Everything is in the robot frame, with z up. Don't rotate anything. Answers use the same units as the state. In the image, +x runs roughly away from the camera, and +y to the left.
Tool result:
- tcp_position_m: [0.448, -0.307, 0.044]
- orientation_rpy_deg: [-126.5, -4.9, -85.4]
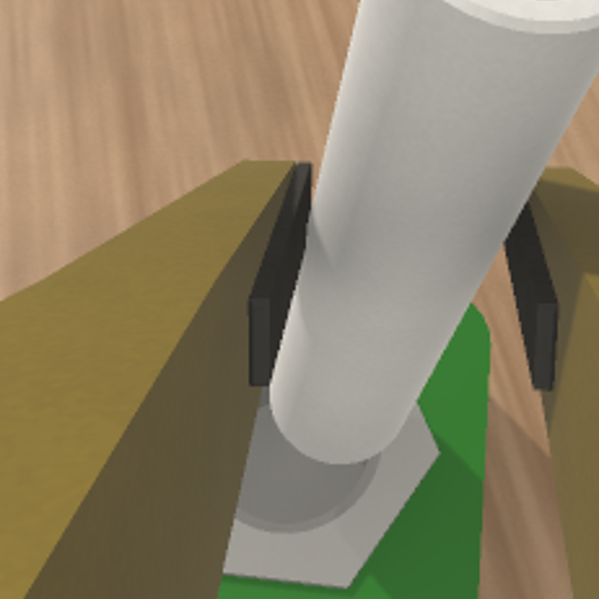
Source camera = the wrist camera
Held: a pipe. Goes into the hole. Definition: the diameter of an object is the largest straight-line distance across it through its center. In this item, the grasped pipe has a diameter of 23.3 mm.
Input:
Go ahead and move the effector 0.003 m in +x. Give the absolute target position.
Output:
[0.451, -0.307, 0.044]
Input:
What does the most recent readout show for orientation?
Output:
[-126.5, -4.9, -85.4]
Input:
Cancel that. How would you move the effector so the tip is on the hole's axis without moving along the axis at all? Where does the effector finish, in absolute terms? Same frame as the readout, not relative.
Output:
[0.444, -0.300, 0.044]
